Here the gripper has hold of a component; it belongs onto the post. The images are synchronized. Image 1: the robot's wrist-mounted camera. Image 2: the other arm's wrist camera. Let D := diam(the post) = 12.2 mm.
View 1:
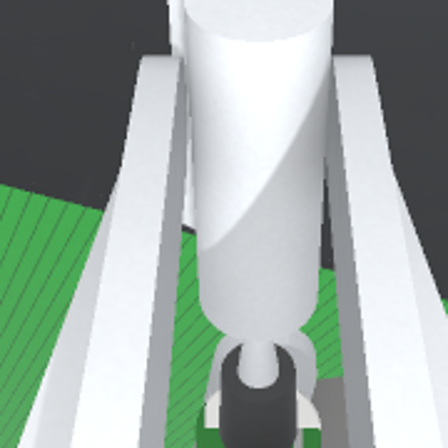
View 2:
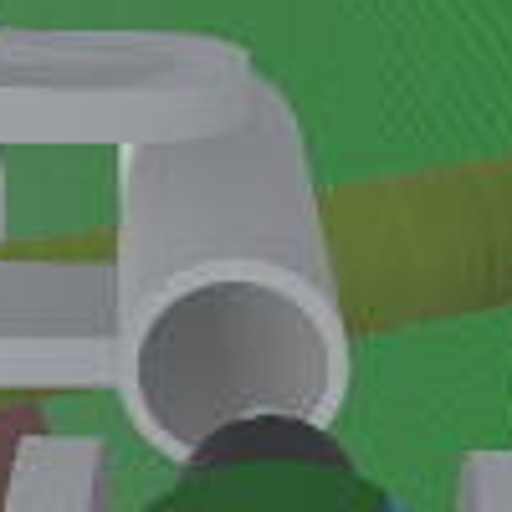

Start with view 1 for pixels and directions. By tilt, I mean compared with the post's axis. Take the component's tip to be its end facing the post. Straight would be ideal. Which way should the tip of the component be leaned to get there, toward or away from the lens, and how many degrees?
Toward the lens, 2°

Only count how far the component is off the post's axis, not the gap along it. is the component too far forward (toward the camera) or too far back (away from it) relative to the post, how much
too far forward, 1.9 mm

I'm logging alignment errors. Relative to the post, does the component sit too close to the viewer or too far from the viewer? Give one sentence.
It sits too close to the viewer.

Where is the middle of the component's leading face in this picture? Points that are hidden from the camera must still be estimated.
(258, 294)

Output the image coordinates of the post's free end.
(258, 328)

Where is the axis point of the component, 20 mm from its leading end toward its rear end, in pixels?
(258, 187)

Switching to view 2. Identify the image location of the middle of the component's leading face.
(233, 370)

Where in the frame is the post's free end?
(264, 431)

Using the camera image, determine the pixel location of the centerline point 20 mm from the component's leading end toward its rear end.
(222, 264)

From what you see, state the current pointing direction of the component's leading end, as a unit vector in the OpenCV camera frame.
[0.04, 0.45, -0.89]

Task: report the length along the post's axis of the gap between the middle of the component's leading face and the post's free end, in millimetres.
9.4

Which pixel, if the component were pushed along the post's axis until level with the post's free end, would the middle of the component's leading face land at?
(234, 431)

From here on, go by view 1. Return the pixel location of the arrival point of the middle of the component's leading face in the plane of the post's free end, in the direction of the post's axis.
(258, 339)
